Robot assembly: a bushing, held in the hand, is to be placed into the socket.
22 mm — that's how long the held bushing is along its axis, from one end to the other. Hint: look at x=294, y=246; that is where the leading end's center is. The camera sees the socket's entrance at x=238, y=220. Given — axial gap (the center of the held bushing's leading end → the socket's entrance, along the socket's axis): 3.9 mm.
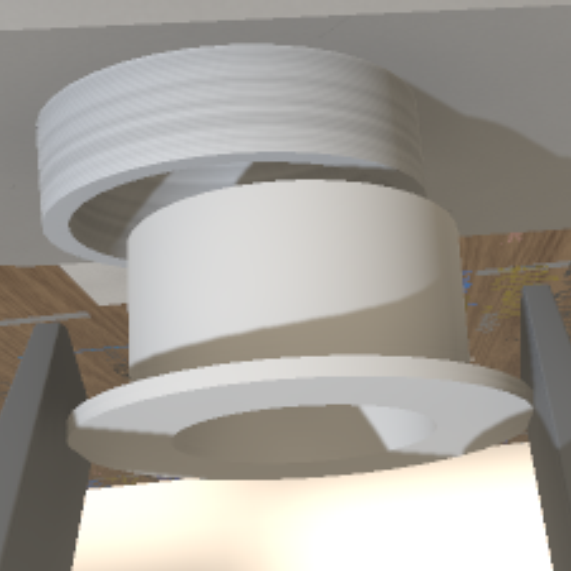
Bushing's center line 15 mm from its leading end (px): x=301, y=372
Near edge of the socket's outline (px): x=229, y=163
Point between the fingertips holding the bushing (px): x=300, y=358
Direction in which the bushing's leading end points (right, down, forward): [-0.07, -0.96, 0.27]
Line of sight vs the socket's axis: 73°
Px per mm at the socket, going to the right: 8.7
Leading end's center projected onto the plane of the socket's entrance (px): x=290, y=214
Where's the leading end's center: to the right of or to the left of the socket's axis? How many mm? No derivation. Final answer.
Right, 6 mm
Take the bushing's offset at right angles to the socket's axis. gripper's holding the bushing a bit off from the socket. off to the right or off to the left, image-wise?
to the right
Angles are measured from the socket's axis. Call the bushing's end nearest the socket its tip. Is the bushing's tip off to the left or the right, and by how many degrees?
The right, 2°
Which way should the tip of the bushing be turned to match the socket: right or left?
Left
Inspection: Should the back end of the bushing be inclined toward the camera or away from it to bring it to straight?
The back end should be inclined 5° away from the camera.
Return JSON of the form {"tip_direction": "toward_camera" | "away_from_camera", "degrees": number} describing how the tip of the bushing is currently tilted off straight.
{"tip_direction": "away_from_camera", "degrees": 5}
